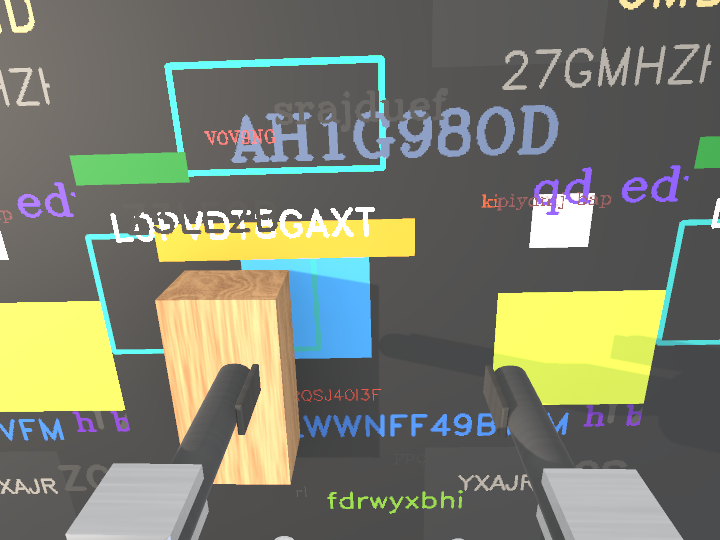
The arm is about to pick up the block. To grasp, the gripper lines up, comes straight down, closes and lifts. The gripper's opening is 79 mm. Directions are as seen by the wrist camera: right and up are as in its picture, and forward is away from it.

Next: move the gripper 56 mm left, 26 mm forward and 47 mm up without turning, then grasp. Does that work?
No.

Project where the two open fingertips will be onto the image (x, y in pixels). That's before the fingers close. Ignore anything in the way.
[134, 246] and [328, 246]

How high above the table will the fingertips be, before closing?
6 mm

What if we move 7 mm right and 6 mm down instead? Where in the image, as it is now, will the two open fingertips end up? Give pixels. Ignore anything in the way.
[278, 392] and [503, 394]

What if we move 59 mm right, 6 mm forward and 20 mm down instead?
[425, 427] and [642, 429]

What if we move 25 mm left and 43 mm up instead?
[190, 255] and [413, 255]

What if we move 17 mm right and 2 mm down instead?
[308, 383] and [532, 385]

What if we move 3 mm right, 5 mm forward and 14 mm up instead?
[270, 336] and [488, 337]

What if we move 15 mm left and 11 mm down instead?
[218, 407] and [442, 409]

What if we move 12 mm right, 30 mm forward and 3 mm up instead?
[302, 354] and [494, 356]

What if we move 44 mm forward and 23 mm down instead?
[279, 408] and [459, 410]
